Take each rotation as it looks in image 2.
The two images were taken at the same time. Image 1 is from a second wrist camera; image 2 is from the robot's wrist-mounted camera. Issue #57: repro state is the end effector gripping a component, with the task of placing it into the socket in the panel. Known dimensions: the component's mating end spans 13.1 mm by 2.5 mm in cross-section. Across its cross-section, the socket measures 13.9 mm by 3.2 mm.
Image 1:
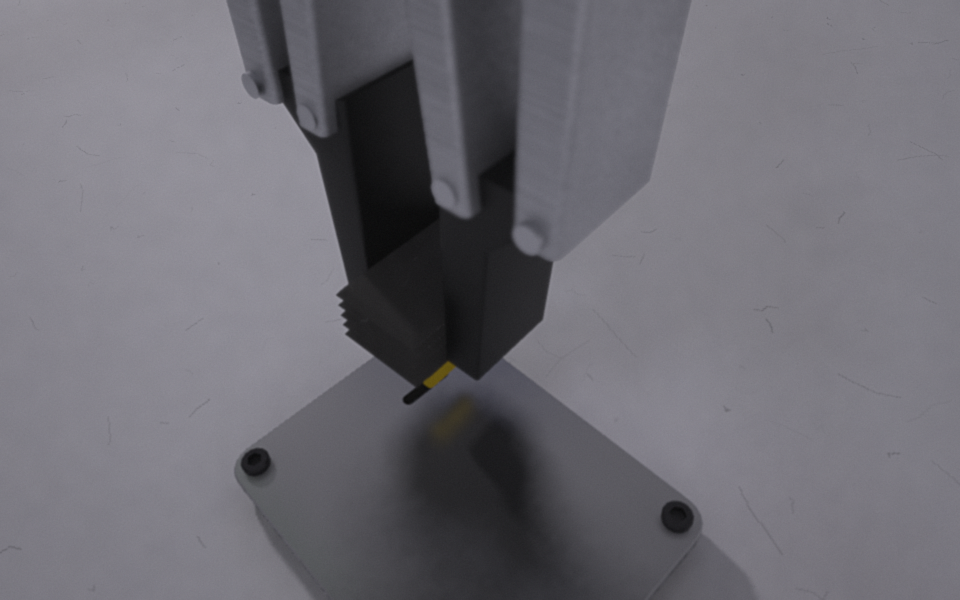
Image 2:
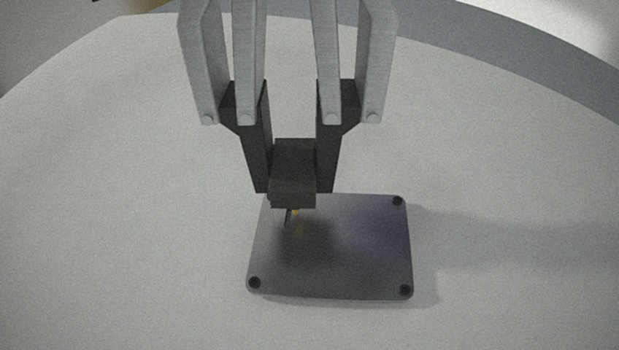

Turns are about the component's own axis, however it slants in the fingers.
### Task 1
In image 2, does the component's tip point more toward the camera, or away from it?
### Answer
away

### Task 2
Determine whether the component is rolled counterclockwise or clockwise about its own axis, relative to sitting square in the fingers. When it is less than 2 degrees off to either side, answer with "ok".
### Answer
ok
